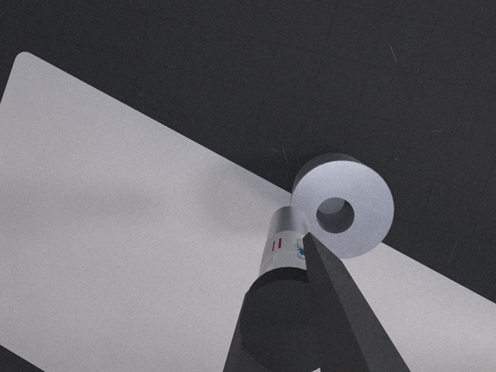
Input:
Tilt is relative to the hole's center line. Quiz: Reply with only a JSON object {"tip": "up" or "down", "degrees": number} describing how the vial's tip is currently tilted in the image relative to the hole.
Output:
{"tip": "down", "degrees": 2}
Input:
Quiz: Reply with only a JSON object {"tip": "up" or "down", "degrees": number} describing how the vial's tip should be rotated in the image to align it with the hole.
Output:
{"tip": "up", "degrees": 2}
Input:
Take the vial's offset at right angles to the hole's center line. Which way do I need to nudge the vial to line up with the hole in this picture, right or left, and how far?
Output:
Right, 26 mm
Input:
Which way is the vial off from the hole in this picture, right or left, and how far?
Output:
Left, 26 mm
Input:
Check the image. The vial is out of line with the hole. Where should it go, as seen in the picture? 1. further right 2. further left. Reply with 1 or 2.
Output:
1
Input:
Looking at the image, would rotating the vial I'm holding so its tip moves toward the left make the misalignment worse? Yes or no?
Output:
Yes
